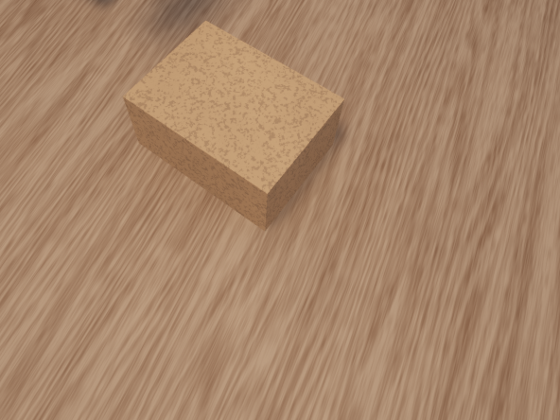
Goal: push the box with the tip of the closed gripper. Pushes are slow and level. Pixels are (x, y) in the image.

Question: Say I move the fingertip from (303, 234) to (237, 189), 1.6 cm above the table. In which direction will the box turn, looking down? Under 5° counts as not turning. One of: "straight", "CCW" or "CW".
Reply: CW

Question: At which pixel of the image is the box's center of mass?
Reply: (234, 122)

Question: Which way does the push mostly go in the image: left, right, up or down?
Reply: left
